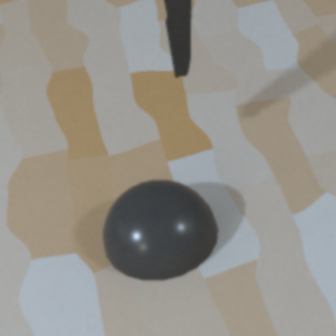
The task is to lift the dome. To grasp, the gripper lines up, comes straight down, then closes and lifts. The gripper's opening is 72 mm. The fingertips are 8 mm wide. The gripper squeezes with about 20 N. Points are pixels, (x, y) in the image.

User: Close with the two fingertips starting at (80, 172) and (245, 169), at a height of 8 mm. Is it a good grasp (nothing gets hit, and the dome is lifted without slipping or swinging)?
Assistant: No
